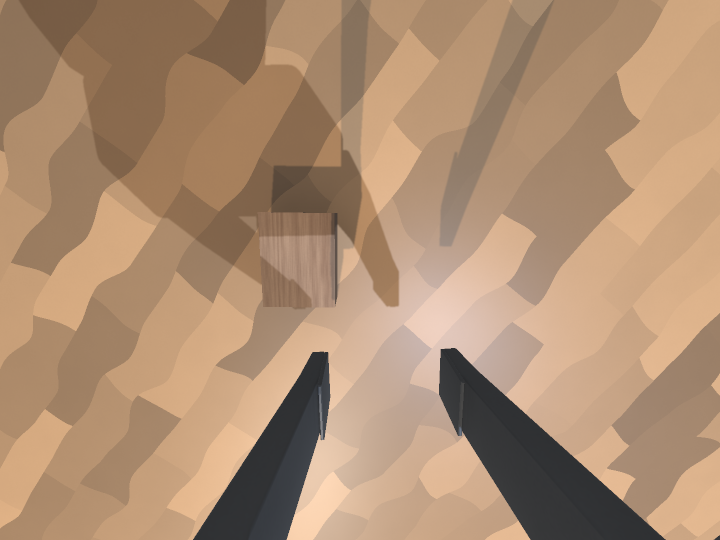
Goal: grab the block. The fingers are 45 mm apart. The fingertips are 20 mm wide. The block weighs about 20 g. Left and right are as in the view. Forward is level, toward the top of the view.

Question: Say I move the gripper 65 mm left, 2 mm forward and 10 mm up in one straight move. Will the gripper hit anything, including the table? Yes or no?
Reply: No

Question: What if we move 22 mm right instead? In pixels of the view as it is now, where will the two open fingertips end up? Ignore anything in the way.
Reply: (382, 374) and (491, 371)

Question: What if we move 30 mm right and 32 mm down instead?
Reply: (391, 339) and (477, 337)
